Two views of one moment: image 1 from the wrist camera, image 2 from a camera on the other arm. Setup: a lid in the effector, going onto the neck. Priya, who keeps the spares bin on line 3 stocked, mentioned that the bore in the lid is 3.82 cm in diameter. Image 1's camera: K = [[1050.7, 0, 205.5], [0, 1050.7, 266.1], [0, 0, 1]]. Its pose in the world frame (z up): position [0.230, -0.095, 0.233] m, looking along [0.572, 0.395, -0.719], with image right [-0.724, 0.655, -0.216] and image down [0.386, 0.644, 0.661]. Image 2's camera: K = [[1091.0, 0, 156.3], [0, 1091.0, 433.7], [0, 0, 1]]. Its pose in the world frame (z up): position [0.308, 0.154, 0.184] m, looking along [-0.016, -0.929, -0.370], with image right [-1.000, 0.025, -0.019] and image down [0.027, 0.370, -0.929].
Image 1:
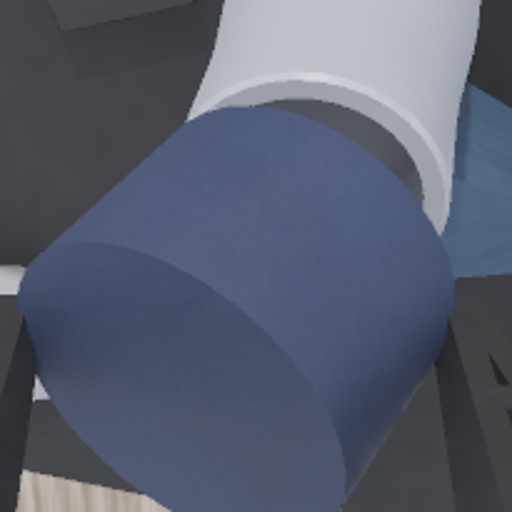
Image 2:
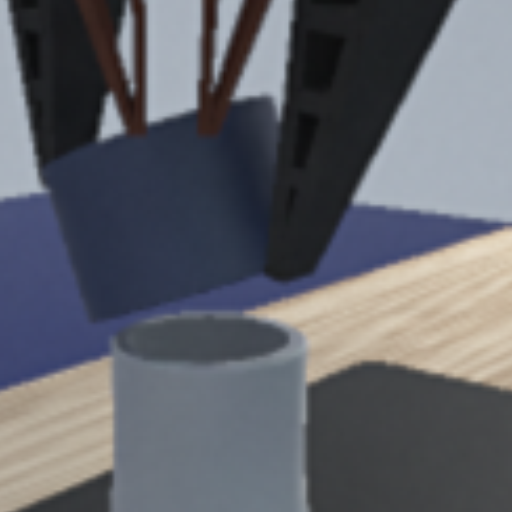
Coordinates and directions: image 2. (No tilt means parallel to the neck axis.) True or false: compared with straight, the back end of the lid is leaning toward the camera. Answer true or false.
false

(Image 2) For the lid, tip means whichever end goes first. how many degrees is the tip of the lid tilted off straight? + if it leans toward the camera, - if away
+12°

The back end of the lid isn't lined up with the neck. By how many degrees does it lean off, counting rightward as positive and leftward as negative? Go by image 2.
-16°

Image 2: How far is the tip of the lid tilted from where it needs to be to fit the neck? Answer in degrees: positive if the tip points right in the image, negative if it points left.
+16°

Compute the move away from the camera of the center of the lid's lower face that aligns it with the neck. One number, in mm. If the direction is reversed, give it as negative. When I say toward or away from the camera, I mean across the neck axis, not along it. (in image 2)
1

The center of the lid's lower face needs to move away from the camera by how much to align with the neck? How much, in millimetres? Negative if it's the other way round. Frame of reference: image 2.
1
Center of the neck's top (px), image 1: (307, 196)
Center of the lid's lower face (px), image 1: (294, 255)
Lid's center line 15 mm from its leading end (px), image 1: (231, 330)
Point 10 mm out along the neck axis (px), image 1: (295, 246)
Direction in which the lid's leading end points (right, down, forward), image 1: [0.54, -0.58, 0.61]
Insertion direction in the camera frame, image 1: [0.22, -0.66, 0.72]
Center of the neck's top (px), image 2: (208, 337)
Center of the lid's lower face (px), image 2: (202, 288)
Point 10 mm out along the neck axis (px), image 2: (208, 284)
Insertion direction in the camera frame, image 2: [0.02, 0.93, 0.37]
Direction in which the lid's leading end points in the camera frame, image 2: [0.29, 0.94, 0.15]
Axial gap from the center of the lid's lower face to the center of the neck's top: 10 mm
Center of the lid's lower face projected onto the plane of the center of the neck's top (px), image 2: (202, 339)
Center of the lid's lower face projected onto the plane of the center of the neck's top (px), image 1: (306, 207)

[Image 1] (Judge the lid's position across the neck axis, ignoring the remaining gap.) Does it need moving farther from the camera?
No.

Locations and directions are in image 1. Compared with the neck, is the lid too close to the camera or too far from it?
Too far
